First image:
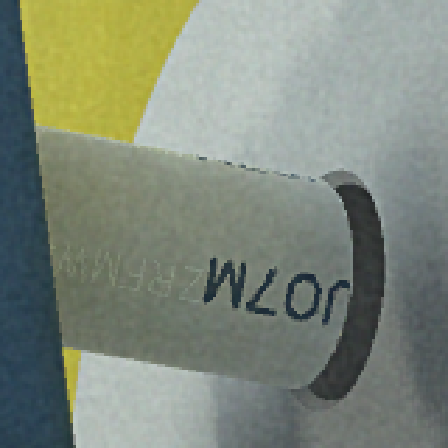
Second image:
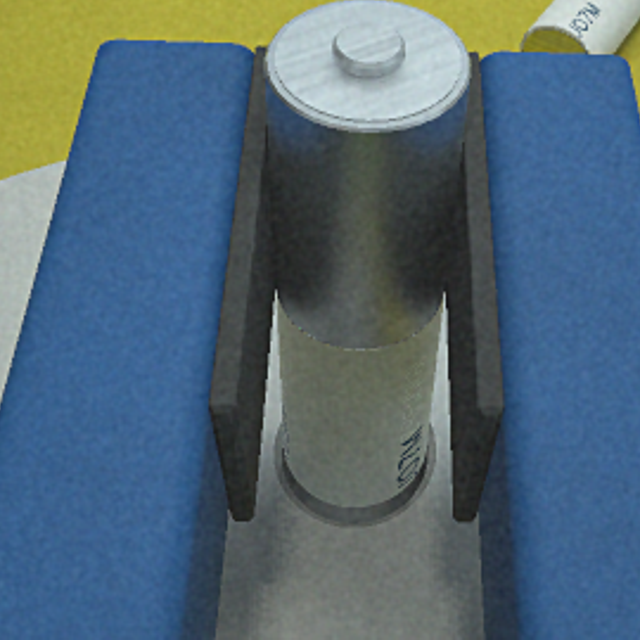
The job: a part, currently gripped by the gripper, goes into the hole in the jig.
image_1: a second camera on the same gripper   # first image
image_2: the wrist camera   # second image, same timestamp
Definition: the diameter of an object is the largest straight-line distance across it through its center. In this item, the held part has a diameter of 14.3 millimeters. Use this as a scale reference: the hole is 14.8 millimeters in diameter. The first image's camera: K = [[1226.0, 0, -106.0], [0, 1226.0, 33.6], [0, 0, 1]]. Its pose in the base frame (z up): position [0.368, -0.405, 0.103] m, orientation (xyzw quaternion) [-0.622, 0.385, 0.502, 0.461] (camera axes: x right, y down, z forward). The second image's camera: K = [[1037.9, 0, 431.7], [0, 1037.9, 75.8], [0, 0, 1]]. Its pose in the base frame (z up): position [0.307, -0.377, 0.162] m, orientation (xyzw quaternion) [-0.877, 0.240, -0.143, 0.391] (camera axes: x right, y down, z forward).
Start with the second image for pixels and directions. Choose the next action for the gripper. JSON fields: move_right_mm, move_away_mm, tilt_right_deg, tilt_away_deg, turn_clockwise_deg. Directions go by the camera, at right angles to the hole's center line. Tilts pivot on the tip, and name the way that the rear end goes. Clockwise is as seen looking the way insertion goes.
{"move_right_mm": 0.0, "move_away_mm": -0.1, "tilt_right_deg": 0, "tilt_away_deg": 0, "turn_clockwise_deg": 0}

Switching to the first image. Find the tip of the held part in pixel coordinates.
(307, 283)

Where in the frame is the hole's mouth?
(324, 287)

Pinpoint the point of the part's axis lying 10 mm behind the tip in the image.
(166, 256)

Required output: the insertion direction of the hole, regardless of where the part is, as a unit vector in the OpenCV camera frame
[0.98, 0.19, 0.07]

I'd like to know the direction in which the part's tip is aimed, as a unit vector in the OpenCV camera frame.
[0.98, 0.19, 0.07]

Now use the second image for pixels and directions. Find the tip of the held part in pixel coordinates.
(355, 440)

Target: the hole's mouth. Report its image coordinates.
(355, 448)

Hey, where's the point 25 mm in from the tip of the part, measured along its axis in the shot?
(360, 284)

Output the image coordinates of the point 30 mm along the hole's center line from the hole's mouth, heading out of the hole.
(360, 257)

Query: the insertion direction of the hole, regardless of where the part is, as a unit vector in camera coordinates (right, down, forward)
[-0.06, 0.75, 0.65]

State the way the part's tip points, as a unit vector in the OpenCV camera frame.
[-0.07, 0.76, 0.65]

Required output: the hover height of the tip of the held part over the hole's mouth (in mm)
1.2

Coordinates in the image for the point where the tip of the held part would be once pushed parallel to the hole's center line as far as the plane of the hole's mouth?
(355, 447)

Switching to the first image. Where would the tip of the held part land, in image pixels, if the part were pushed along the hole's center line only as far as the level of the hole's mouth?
(324, 286)
